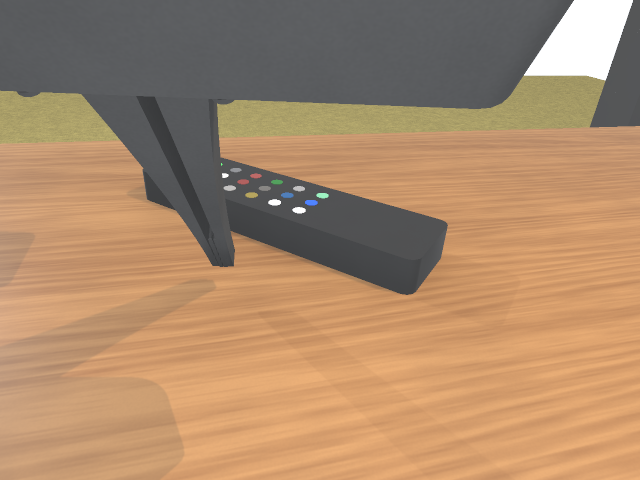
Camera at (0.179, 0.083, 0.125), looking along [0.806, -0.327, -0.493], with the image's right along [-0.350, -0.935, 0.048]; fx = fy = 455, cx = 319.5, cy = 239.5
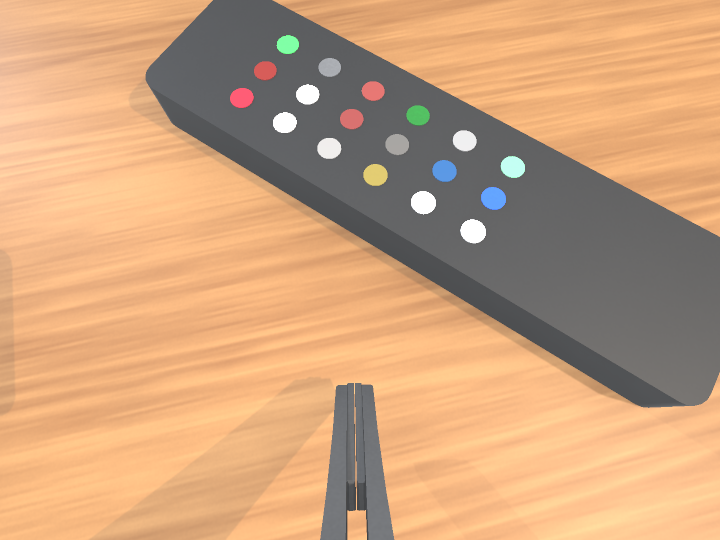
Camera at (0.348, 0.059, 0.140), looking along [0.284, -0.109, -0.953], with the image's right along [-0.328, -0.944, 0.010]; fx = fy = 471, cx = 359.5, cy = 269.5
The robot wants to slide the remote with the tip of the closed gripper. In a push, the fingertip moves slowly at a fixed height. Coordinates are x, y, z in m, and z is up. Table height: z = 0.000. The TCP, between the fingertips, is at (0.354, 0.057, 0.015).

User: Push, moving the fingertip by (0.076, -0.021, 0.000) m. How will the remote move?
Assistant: It slides, and turns clockwise by about 15° (seen from above).

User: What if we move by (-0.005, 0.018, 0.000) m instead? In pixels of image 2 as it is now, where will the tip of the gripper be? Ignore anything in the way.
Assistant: (292, 440)

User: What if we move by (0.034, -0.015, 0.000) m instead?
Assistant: (365, 259)

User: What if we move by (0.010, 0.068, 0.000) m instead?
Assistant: (79, 447)
